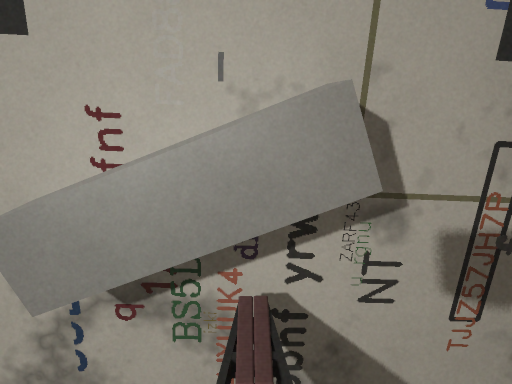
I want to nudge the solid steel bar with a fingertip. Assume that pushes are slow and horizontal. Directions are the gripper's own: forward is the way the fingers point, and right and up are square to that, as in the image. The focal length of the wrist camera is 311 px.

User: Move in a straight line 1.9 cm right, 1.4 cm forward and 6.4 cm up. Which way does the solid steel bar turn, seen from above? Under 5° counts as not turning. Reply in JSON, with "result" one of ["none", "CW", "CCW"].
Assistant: {"result": "CCW"}

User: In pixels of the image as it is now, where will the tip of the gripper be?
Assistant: [305, 148]
